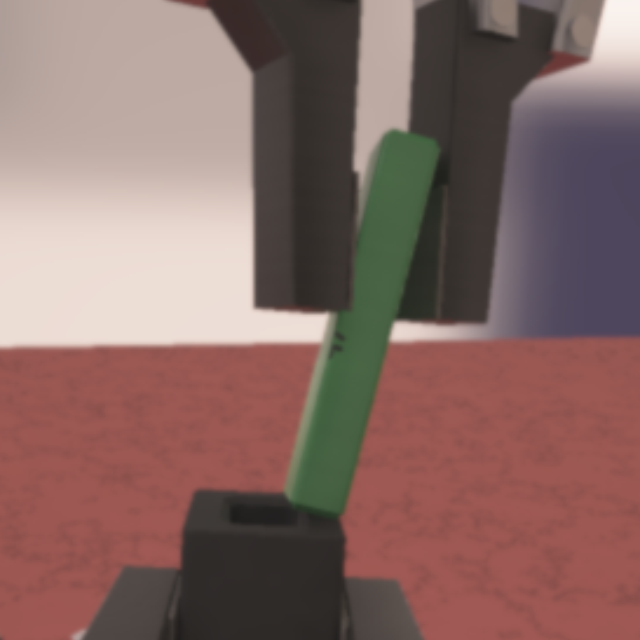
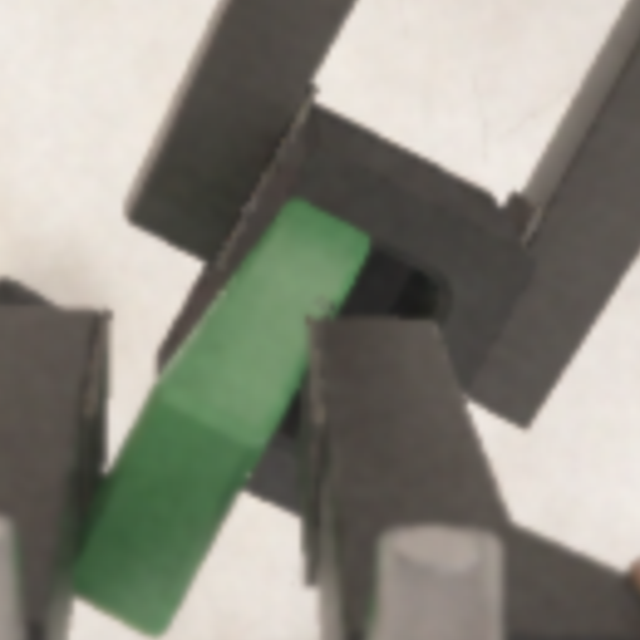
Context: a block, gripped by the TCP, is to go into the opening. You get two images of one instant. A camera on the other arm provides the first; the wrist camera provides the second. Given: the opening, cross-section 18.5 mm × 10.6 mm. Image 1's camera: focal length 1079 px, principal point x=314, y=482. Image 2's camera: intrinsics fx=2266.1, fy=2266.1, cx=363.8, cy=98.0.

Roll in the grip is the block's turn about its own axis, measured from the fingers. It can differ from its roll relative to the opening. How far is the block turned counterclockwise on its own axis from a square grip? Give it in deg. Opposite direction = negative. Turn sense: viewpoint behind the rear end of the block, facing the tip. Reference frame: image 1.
-24
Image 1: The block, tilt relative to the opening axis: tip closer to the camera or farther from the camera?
Closer
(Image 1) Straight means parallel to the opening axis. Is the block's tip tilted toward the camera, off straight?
Yes.
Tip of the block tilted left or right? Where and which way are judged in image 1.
Left
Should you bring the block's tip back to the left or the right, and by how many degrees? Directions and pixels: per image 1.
The right, 11°
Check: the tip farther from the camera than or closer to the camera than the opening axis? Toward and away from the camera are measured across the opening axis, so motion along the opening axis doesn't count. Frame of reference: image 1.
Closer
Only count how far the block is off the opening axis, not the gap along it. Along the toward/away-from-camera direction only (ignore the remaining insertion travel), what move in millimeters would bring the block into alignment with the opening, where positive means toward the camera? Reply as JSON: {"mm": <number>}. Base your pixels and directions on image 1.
{"mm": -3}
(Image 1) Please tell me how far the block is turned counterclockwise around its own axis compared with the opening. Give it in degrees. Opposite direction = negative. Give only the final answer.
+2
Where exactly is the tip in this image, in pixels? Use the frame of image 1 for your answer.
x=311, y=508
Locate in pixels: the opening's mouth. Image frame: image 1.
x=264, y=510
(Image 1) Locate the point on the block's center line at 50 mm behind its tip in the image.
x=397, y=173
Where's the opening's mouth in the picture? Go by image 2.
x=345, y=353
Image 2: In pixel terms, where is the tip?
x=293, y=293
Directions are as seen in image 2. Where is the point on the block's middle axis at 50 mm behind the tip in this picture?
x=170, y=493
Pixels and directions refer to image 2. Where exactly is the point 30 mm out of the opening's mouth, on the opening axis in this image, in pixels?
x=378, y=473
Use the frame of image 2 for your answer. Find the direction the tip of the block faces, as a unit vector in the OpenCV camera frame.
[0.13, -0.17, 0.98]
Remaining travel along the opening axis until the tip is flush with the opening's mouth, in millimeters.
1 mm
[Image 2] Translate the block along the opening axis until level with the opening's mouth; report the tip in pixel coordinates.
x=292, y=289
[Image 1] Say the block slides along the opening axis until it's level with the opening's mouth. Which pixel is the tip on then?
x=310, y=516
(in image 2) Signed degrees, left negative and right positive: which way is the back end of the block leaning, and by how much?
-12°
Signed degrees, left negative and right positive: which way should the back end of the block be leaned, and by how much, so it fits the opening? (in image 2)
+12°
